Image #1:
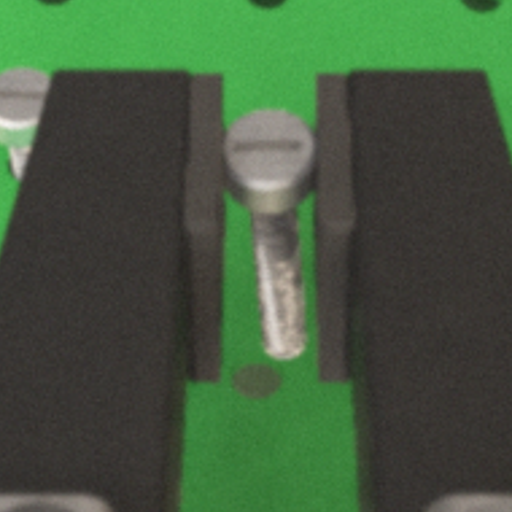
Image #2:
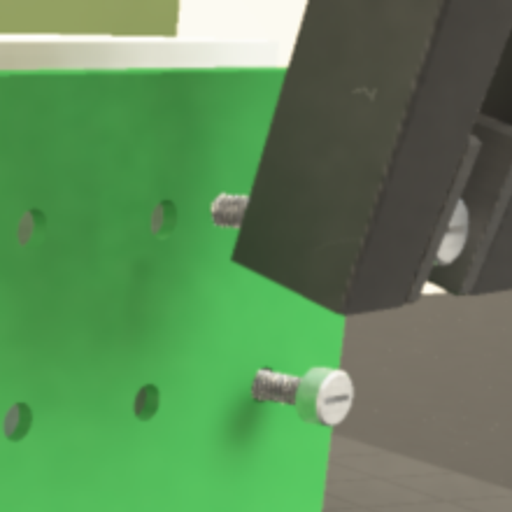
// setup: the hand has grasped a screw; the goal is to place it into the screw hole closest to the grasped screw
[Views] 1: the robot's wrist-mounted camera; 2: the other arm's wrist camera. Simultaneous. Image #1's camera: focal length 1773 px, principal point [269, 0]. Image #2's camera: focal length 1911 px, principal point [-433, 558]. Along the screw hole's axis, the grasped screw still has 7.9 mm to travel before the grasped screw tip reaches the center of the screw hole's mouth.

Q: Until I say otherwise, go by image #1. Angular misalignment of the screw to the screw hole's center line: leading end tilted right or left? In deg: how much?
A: Right, 3 deg

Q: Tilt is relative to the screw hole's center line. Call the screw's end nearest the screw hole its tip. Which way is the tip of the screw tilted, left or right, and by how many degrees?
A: Right, 3 degrees

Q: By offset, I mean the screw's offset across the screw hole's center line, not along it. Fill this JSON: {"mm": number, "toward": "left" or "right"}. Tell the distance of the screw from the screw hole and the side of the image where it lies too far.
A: {"mm": 2, "toward": "right"}

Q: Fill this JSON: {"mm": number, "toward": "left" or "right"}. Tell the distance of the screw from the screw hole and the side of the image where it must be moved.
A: {"mm": 2, "toward": "left"}

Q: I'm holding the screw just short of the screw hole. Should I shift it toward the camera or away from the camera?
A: I should shift it away from the camera.
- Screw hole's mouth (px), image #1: [256, 374]
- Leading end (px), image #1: [284, 340]
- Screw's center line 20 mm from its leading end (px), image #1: [270, 172]
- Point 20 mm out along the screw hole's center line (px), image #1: [255, 219]
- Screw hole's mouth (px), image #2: [164, 219]
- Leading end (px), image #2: [219, 210]
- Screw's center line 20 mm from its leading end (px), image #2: [420, 228]
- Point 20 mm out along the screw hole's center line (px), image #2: [344, 240]
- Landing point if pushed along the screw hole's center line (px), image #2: [152, 203]
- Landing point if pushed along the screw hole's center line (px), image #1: [283, 396]
